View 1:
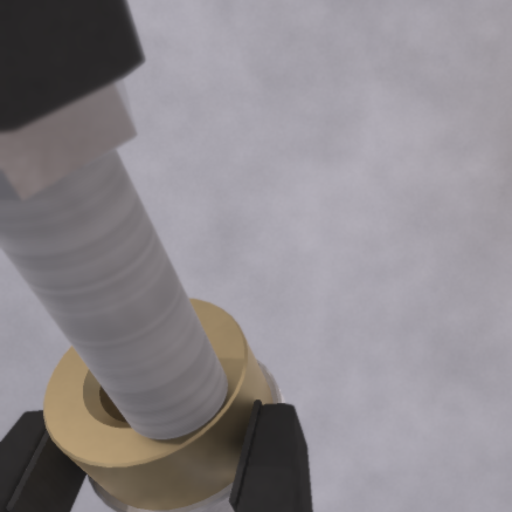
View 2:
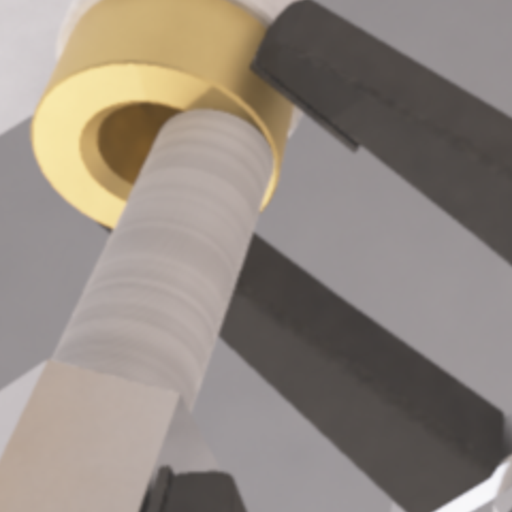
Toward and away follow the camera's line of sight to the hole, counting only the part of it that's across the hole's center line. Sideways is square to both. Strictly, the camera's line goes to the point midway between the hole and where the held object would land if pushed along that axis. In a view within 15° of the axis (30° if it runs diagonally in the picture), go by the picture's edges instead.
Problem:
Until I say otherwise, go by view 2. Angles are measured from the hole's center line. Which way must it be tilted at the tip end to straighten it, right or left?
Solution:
left
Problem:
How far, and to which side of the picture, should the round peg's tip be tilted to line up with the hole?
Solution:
4° to the left
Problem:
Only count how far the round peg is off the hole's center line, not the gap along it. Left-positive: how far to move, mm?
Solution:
7 mm
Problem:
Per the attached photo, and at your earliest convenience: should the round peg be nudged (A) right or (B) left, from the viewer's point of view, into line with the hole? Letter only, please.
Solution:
B
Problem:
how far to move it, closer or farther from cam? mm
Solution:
farther, 4 mm
